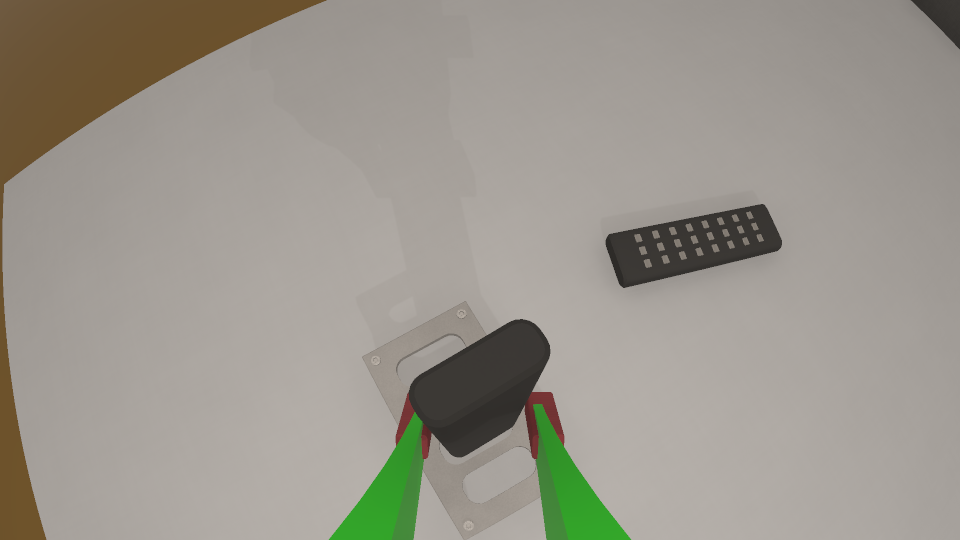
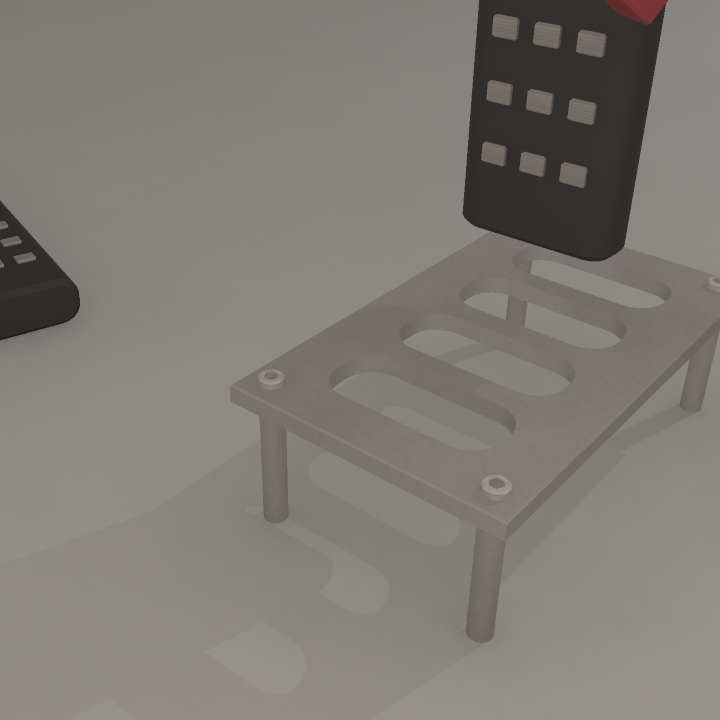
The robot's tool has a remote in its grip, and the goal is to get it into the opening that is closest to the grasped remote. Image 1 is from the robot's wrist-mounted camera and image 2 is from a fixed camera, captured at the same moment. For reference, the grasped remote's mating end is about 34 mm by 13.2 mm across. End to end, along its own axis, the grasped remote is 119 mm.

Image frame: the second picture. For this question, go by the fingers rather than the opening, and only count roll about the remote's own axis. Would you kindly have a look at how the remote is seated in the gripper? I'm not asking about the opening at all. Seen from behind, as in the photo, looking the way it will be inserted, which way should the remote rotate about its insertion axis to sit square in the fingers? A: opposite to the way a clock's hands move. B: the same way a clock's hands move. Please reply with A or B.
B

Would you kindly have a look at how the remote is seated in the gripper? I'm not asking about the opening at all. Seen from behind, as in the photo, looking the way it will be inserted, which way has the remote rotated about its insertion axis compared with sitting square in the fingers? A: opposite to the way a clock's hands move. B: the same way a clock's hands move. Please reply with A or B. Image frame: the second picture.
A

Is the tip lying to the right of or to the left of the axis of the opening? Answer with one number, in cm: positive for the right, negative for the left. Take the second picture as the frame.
-0.20

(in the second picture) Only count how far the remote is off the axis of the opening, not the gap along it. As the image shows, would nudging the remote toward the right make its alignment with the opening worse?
No

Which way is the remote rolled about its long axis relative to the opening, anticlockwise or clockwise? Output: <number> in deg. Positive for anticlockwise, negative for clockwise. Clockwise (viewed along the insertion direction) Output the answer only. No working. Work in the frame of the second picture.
1

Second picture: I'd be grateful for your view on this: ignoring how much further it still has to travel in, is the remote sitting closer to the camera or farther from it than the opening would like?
farther

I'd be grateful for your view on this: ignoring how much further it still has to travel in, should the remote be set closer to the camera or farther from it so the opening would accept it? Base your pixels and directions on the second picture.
closer

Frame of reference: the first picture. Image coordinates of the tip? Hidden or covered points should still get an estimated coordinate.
(480, 429)

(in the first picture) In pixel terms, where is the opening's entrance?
(476, 436)

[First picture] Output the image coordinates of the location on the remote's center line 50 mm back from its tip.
(480, 414)

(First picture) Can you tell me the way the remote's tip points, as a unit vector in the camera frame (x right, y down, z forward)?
[0.00, 0.41, 0.91]

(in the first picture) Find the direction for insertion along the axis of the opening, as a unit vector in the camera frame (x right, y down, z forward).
[0.00, 0.41, 0.91]

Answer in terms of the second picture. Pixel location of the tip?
(540, 234)

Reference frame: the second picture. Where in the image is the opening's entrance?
(540, 311)

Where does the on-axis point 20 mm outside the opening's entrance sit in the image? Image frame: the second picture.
(551, 223)

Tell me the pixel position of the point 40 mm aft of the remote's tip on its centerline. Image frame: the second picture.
(565, 33)

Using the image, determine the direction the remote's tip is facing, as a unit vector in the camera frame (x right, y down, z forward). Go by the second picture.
[-0.02, 0.85, 0.53]

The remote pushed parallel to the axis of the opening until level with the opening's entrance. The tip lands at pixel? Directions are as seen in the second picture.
(531, 307)

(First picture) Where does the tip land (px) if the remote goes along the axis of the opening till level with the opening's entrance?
(480, 433)
